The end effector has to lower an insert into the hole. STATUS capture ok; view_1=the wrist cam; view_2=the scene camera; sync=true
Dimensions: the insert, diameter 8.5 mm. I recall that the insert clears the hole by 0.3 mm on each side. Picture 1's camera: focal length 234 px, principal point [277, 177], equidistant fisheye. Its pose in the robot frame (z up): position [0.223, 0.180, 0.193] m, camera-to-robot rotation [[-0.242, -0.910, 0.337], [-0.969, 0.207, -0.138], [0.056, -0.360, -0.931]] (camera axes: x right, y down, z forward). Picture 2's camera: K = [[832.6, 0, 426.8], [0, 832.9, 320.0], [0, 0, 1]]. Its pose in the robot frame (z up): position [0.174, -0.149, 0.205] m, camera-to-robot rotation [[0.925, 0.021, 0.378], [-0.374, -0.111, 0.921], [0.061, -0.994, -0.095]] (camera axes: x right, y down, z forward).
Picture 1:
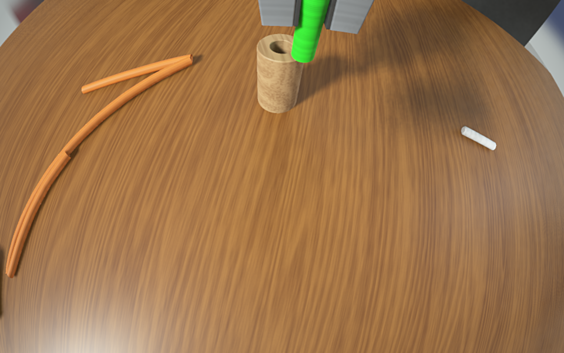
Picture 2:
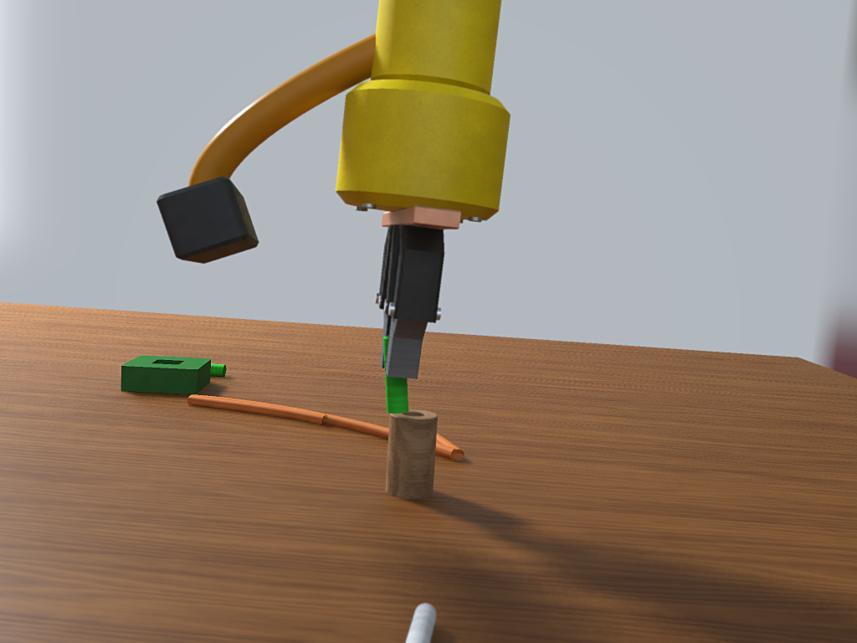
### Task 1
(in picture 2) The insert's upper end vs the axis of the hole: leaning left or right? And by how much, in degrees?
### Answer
Left, 6°
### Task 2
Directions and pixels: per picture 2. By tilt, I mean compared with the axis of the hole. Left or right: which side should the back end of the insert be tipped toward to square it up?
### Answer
Right
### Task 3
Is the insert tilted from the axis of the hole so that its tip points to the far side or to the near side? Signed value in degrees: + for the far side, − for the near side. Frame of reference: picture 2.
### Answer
1
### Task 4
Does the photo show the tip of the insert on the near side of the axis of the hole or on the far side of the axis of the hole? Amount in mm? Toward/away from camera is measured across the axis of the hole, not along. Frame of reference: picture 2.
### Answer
Near side, 8.3 mm
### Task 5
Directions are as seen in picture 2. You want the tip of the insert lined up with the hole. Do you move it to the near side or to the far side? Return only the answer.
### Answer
Far side
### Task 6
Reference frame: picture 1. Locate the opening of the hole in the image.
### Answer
[281, 46]
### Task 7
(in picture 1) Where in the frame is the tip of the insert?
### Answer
[302, 54]
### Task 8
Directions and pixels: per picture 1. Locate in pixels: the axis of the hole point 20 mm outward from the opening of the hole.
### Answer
[285, 2]
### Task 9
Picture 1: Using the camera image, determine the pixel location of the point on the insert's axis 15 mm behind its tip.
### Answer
[309, 23]
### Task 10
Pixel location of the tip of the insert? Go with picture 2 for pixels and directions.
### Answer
[397, 411]
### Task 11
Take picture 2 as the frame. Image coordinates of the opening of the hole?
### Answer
[413, 413]
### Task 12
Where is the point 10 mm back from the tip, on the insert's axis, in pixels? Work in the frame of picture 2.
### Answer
[396, 386]
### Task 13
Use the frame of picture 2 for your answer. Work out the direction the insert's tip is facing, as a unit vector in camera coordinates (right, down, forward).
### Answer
[0.04, 0.99, 0.11]
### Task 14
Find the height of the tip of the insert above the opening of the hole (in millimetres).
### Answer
2.4 mm
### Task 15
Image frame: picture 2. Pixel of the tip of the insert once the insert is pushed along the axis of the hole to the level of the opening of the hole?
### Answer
[397, 417]
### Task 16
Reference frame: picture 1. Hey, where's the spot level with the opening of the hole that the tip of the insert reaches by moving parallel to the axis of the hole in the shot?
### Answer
[301, 59]
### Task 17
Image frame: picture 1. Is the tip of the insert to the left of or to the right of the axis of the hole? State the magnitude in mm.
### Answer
Right, 8.2 mm
